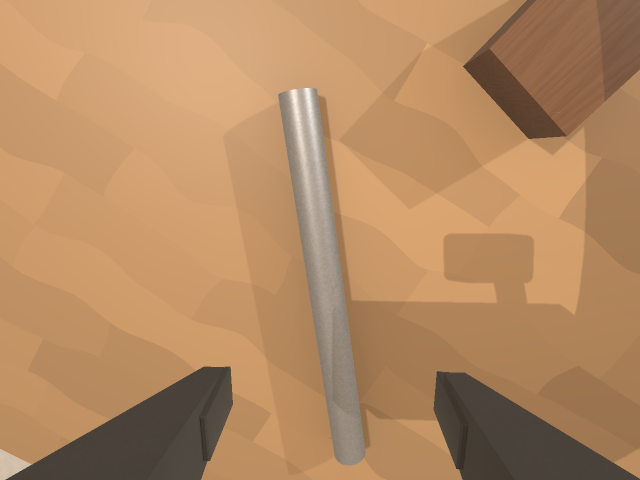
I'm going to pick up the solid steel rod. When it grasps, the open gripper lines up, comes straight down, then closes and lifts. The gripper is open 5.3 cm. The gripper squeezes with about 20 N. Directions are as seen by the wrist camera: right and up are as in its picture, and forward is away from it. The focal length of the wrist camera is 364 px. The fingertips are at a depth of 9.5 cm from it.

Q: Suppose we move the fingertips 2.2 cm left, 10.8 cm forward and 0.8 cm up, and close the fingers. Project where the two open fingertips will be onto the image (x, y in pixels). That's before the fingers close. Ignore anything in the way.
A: (238, 294) and (333, 295)

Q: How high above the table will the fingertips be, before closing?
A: 1.0 cm

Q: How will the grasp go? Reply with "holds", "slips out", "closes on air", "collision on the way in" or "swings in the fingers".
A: collision on the way in

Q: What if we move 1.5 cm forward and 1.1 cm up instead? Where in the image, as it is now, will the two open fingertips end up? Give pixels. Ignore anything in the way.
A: (243, 329) and (419, 332)

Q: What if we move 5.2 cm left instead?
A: (34, 384) and (232, 389)
